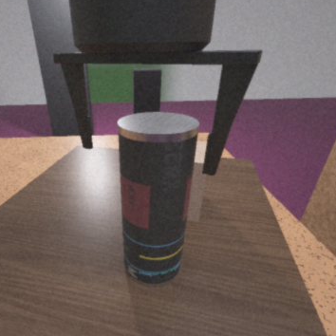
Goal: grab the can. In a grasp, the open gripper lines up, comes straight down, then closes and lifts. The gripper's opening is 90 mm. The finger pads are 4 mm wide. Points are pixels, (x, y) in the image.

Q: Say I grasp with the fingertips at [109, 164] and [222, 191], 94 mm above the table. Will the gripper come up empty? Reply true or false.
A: false
